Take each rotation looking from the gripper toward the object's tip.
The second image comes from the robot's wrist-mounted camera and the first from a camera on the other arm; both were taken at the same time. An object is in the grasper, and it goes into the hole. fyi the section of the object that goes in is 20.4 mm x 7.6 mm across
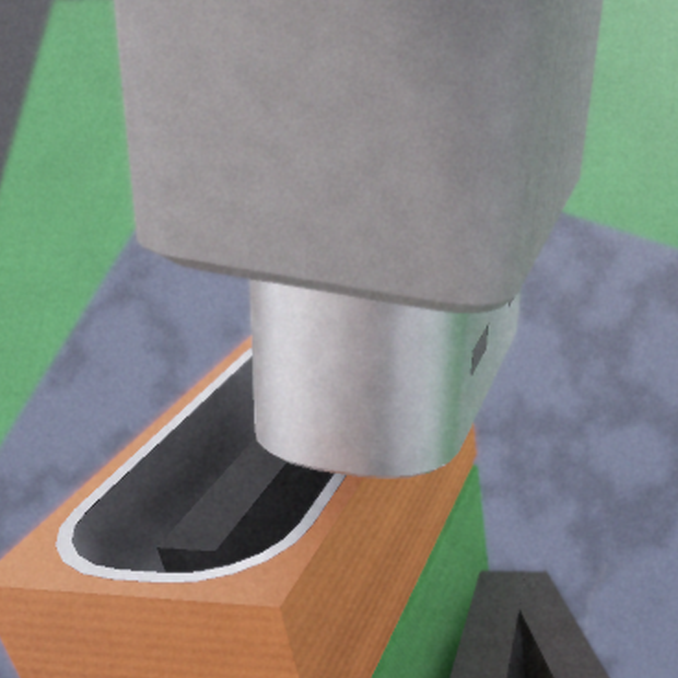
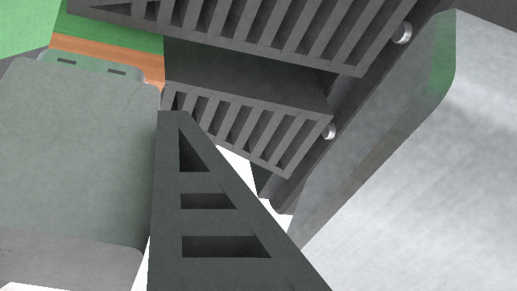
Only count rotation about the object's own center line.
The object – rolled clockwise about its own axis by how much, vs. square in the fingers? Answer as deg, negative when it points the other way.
+15
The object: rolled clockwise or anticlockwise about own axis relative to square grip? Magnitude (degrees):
clockwise, 15°
